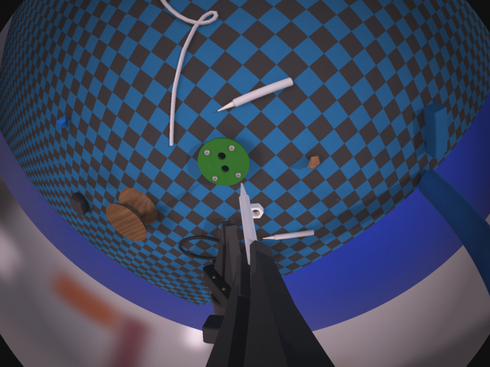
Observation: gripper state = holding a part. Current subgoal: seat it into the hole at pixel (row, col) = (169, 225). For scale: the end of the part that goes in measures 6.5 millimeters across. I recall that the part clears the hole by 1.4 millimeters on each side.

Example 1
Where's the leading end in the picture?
(241, 183)

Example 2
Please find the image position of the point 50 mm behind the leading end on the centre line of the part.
(248, 223)

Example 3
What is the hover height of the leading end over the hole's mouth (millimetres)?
28.9 mm

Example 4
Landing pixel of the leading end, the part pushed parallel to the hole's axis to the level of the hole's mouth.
(243, 169)

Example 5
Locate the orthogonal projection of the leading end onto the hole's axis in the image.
(220, 182)

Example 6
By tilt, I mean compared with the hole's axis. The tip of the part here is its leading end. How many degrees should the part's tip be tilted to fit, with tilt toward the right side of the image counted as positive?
11.6°

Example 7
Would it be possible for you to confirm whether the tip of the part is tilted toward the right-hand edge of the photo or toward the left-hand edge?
It is tilted toward the left-hand edge.

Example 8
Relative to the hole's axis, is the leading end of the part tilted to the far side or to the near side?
Near side

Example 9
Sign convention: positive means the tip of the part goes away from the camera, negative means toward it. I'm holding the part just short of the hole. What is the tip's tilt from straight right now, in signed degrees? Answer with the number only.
-5.4
